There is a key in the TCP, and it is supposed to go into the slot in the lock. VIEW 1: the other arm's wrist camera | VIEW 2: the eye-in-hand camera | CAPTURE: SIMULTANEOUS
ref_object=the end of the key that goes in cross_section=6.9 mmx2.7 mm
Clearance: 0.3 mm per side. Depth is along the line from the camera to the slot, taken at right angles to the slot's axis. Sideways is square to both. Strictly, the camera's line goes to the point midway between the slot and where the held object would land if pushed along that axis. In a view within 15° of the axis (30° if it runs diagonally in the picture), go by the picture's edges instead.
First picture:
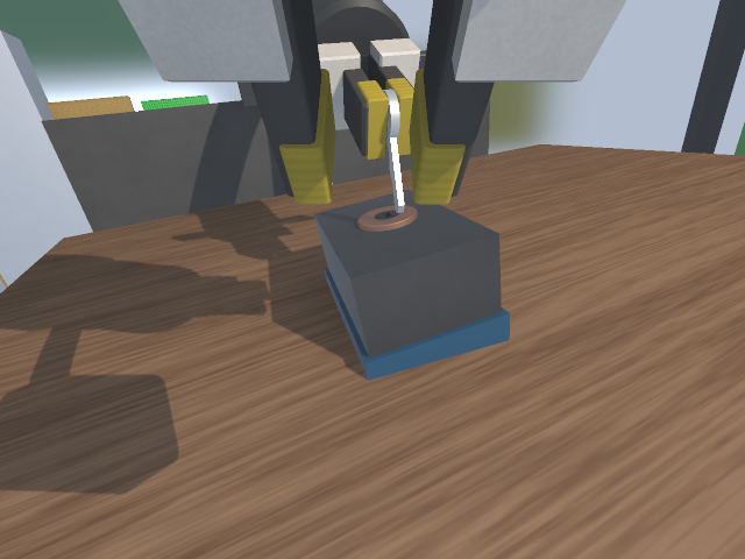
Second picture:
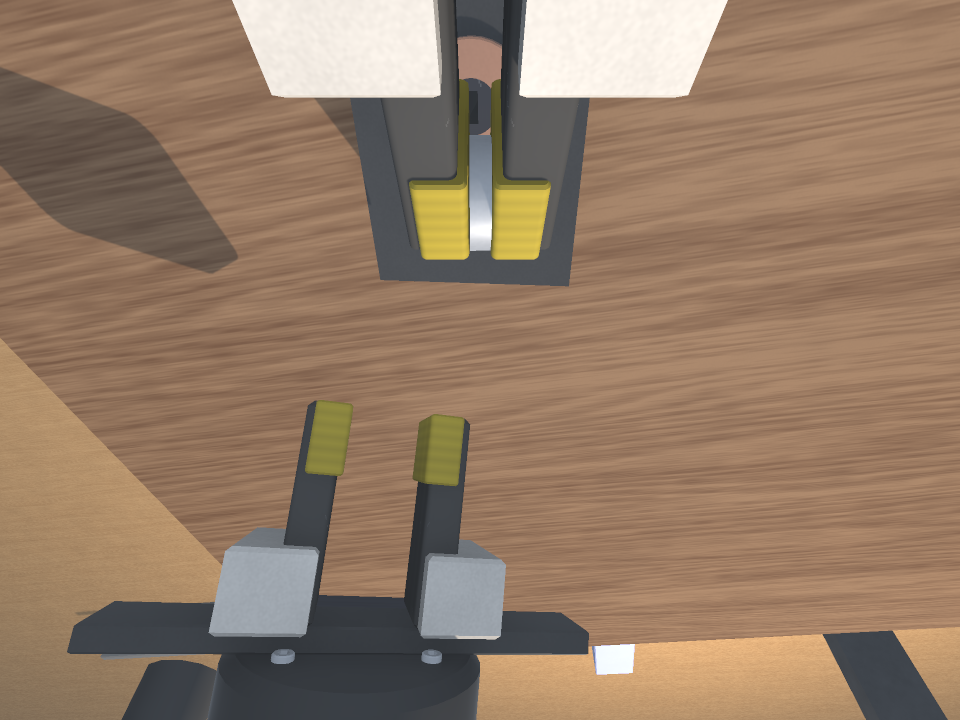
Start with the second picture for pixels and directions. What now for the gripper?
Swing the key's tail end 17 degrees further from the camera, pivoting on its tip. Shift the key 8.3 mm to the left and 14.6 mm nearer to the camera. Then guide it straight in.

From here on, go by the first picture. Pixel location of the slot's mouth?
(386, 214)

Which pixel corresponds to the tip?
(400, 212)

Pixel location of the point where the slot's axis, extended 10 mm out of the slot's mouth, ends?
(383, 195)

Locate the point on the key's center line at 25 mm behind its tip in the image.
(392, 154)

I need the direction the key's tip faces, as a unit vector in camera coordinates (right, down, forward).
[0.14, 0.97, 0.19]

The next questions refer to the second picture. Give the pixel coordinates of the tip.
(477, 182)

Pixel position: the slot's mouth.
(471, 107)

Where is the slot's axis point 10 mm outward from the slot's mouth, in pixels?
(466, 116)

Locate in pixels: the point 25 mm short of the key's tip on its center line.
(478, 189)

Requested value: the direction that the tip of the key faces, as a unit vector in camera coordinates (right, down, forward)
[-0.02, -0.40, 0.92]

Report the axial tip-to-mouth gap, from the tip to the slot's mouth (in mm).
4.8

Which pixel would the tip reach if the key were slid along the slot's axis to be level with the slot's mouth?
(479, 176)

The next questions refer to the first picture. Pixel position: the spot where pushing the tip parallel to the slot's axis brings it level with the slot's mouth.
(401, 222)

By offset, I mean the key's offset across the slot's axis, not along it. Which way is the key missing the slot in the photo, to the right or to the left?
It's missing it to the right.
